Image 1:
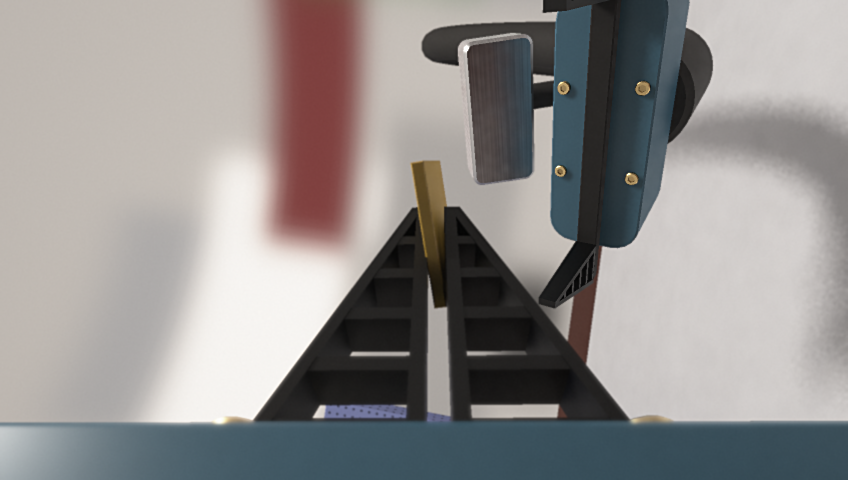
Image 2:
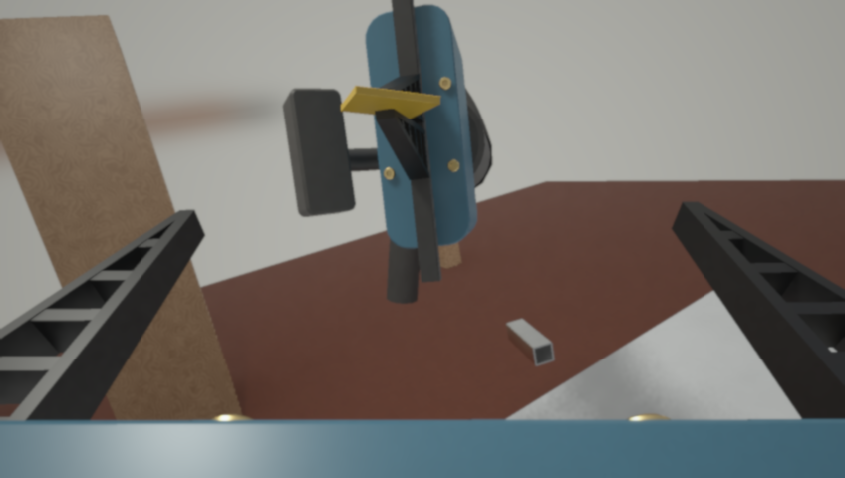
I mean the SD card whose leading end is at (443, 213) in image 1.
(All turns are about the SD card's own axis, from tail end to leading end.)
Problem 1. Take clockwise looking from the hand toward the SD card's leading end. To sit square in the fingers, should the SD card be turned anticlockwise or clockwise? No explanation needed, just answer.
clockwise
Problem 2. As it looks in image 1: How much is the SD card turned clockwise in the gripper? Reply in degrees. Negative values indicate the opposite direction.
-8.1
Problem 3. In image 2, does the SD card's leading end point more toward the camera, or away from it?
toward
